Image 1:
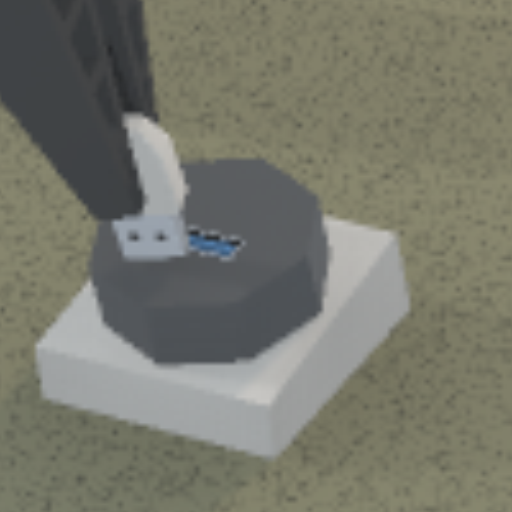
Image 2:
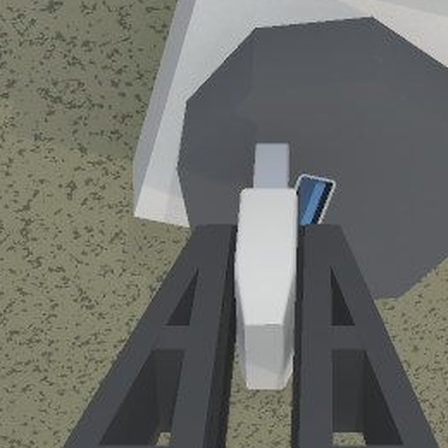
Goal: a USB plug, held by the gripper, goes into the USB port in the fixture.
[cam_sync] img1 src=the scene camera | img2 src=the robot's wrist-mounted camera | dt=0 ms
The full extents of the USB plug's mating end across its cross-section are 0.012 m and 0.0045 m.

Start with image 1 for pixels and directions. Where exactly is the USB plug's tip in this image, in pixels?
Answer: [157, 250]
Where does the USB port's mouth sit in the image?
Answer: [207, 243]
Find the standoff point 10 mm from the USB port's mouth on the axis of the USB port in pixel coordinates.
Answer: [198, 204]
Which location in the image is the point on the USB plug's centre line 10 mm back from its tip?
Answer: [144, 211]
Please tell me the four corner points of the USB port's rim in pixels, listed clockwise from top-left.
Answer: [186, 228], [241, 242], [229, 257], [173, 244]
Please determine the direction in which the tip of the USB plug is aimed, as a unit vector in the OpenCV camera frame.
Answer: [0.10, 0.74, 0.66]
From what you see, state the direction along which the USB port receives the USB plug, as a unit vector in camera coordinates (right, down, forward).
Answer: [0.04, 0.75, 0.66]
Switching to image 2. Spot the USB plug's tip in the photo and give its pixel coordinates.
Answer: [272, 177]
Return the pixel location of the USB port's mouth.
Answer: [306, 209]
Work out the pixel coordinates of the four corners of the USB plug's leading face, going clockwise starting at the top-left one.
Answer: [255, 142], [288, 142], [289, 210], [258, 210]
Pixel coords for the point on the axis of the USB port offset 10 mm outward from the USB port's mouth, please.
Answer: [306, 261]
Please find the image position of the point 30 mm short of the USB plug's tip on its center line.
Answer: [265, 344]
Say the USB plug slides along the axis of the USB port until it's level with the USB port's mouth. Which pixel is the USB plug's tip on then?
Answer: [273, 167]
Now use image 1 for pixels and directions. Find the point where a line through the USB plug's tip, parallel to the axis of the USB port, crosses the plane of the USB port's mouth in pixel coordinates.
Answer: [159, 258]
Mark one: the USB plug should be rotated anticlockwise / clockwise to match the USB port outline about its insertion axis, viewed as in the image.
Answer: clockwise
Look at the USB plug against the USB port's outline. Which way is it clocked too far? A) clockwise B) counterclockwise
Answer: B
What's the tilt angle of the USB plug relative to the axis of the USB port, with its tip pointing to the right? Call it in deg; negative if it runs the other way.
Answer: 3
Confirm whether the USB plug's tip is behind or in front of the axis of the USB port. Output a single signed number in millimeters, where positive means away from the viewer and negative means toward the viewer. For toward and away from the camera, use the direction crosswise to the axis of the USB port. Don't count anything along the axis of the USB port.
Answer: -1.1
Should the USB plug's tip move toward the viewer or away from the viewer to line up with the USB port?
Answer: Away
